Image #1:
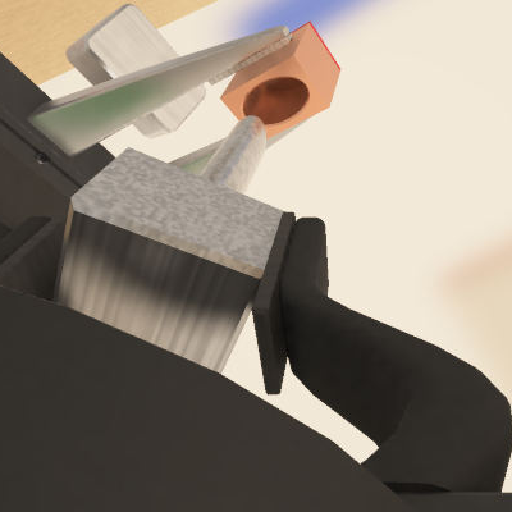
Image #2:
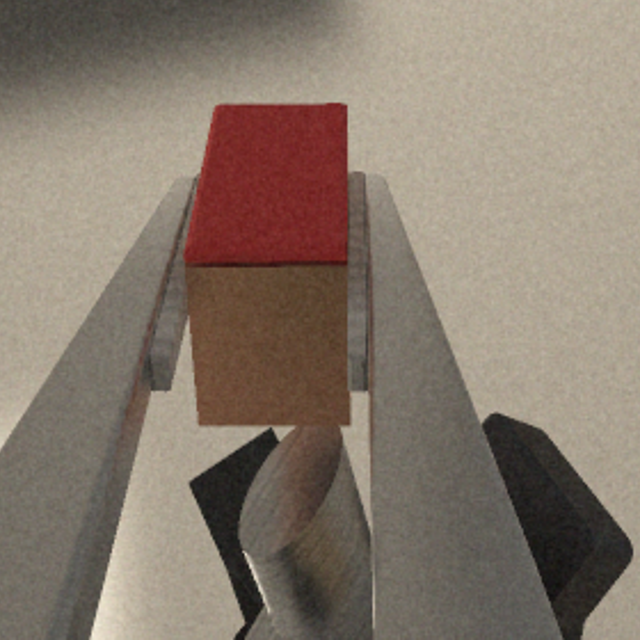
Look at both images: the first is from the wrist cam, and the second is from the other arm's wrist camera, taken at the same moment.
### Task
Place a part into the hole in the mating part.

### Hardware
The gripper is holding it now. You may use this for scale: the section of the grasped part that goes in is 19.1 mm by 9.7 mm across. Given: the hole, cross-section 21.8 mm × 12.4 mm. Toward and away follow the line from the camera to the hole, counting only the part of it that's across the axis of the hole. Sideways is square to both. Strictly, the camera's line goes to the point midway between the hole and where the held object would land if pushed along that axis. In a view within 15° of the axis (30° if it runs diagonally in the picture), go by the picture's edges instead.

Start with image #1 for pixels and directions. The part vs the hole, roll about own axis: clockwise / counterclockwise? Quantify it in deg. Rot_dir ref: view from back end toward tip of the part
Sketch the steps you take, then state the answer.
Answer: Across its tip, its midline runs from [225, 141] to [262, 157]
Matched to the hole, that would run from [232, 134] to [255, 164]
So it's rolled about 34° counterclockwise
Answer: Counterclockwise, 34°
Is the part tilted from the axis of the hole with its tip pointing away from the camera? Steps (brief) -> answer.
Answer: If it were straight, the part would be seen about 40° from end-on
It's seen about 26° from end-on
Its back end leans 40 - 26 = 14° toward the camera, so its tip points away from the camera
Answer: Yes
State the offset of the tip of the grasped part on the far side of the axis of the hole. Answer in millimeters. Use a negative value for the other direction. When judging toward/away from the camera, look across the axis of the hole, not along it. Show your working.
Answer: Image #1: tip at [244, 149], hole at [274, 102]
Image #2: tip at [292, 483], hole at [281, 332]
Let g be the gap along the axis, d the offset away from image #1's camera, and s the offset to the right in image #1
s ≈ -1.7 mm
In image #1 it looks 13.9 mm out along the axis: 0.55 g + 0.83 d + 0.01 s = 13.9
In image #2 it looks 0.3 mm across the axis (right is positive): -0.58 d - 0.82 s = 0.3
Solving: g = 22.5 mm, d = 1.9 mm
Answer: +1.9
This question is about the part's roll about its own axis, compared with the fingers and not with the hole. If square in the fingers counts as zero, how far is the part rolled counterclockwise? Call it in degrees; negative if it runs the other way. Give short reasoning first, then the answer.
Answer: Across its tip, its midline runs from [225, 141] to [262, 157]
Square in the fingers, that would run from [225, 149] to [263, 149]
So it's rolled about 26° clockwise
Answer: -26
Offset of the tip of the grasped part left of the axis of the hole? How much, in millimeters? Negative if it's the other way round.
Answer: +1.7
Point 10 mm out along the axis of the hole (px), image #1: [265, 121]
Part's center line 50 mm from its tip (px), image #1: [175, 266]
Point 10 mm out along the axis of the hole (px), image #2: [285, 393]
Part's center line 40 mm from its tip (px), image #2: [342, 630]
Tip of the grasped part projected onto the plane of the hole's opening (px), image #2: [285, 348]
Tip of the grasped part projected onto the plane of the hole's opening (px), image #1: [266, 105]
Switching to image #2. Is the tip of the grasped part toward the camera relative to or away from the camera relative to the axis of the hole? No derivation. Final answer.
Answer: Toward
